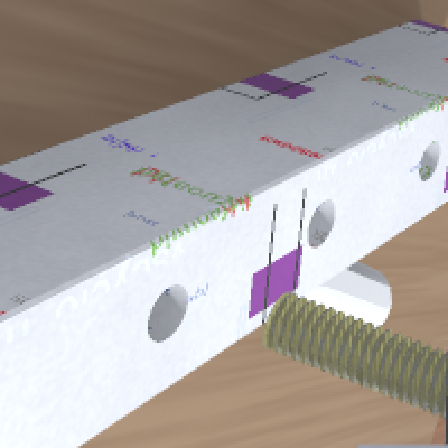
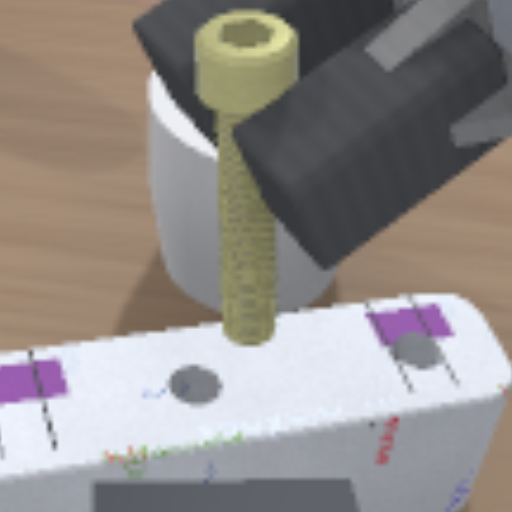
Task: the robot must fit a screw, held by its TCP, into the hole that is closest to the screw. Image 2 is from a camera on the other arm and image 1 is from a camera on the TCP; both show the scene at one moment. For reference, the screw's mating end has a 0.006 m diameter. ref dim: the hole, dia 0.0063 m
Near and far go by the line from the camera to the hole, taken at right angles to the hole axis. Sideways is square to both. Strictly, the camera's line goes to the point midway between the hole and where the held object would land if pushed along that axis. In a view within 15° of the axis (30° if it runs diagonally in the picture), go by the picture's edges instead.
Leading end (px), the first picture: (277, 319)
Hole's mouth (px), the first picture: (168, 313)
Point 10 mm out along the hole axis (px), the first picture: (245, 346)
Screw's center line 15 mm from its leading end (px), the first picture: (418, 374)
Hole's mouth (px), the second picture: (195, 385)
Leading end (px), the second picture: (249, 328)
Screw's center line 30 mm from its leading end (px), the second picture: (247, 94)
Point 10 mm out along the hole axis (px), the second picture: (203, 325)
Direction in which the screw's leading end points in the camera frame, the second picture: [0.09, 0.72, 0.69]
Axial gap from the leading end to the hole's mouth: 15.3 mm
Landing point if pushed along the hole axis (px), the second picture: (233, 421)
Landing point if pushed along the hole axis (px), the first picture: (153, 268)

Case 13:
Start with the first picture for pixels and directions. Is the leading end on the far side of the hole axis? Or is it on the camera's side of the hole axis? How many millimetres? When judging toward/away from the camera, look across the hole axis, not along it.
Camera's side, 6.0 mm

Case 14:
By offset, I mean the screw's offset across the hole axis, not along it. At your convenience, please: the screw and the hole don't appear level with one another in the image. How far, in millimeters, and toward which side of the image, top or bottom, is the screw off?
Toward the top, 3.6 mm

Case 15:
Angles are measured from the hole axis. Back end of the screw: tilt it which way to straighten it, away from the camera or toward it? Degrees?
Toward the camera, 6.5°

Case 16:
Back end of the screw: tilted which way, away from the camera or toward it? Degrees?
Away from the camera, 6.5°
